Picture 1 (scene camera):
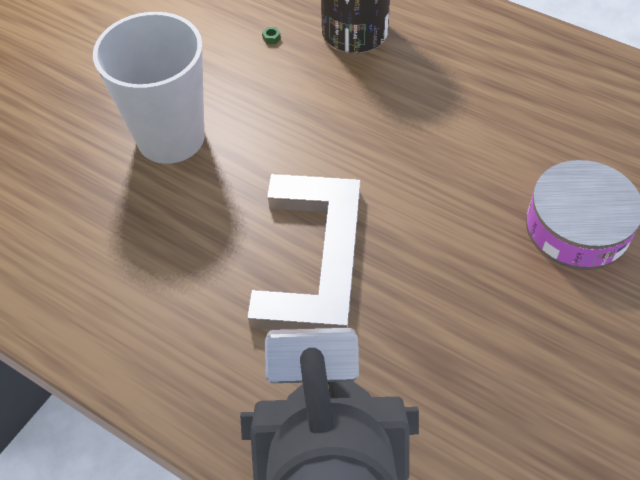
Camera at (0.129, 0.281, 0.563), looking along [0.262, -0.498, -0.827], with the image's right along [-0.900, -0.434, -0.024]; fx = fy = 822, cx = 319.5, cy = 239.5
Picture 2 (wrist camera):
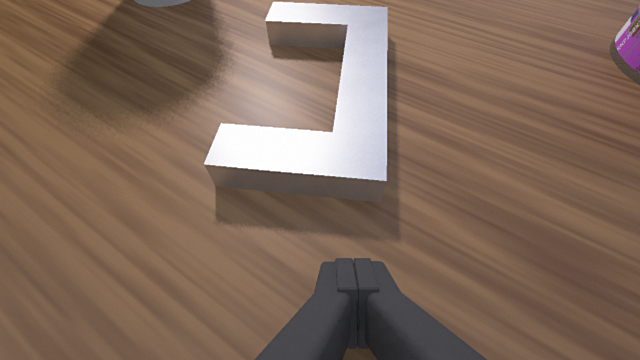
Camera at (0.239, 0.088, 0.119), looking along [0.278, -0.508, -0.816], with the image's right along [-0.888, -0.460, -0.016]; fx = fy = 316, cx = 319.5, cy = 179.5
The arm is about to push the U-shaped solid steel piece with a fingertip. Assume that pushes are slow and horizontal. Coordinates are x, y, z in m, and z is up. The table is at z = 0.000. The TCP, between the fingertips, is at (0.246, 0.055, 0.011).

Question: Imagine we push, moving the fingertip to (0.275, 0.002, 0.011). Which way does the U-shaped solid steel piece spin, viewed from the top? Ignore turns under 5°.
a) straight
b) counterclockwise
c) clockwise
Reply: a

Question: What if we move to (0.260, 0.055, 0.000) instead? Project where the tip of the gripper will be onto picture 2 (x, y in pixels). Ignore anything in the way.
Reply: (317, 276)
